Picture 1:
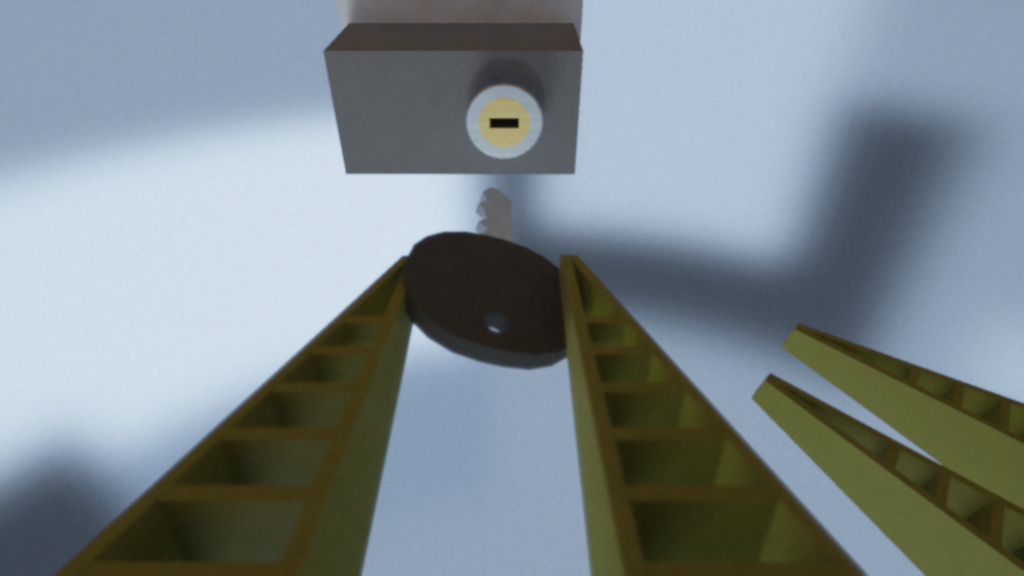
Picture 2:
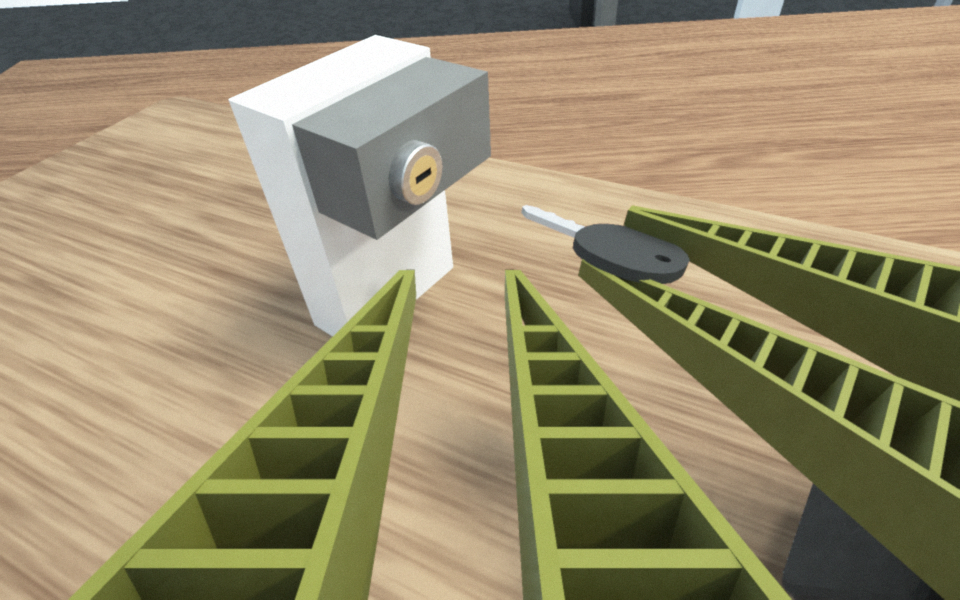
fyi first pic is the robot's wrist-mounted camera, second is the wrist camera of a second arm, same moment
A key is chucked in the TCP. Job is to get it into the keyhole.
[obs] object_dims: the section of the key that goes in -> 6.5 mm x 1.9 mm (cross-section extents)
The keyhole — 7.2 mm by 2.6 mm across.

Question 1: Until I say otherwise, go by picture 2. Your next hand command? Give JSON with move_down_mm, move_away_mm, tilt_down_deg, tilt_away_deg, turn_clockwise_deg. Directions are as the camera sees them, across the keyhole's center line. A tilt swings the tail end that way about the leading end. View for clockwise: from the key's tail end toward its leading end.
{"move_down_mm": 1.2, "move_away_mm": -1.3, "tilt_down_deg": -1, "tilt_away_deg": 1, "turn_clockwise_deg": -18}
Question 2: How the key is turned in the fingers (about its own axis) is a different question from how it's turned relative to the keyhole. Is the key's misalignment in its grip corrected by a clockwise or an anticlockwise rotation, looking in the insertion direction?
Anticlockwise
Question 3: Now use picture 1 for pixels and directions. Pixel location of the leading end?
(493, 192)
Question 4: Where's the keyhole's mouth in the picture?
(504, 123)
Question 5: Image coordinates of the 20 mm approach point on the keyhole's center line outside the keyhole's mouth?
(503, 157)
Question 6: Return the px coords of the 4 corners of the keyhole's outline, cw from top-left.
(489, 117), (519, 117), (519, 128), (489, 128)
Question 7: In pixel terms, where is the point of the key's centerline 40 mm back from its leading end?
(494, 326)
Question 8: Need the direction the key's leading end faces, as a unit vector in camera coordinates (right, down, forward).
[-0.03, -0.60, 0.80]
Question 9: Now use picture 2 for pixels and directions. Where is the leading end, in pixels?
(523, 209)
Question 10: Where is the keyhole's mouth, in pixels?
(423, 175)
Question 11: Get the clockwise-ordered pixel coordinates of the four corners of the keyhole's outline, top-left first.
(415, 177), (430, 166), (431, 174), (416, 184)
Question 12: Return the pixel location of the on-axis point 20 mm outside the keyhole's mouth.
(475, 195)
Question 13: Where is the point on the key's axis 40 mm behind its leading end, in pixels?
(658, 262)
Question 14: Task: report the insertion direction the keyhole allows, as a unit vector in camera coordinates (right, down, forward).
[-0.80, -0.39, 0.46]
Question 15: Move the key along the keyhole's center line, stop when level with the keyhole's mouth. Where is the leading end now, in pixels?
(427, 172)
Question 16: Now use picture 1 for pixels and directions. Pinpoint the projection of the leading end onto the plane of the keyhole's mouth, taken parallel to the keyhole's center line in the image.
(497, 123)
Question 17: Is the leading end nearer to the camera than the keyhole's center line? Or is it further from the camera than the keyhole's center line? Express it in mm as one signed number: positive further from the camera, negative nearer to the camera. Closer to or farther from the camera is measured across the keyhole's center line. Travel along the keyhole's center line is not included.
+0.2
